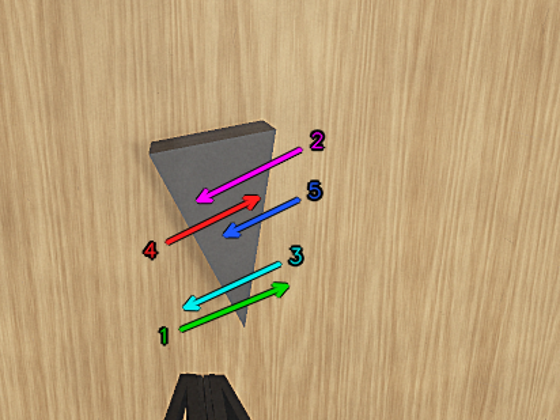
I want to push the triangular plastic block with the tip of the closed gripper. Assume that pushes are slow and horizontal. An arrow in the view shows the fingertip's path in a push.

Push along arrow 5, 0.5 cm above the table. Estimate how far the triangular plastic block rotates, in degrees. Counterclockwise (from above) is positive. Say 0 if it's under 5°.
-31
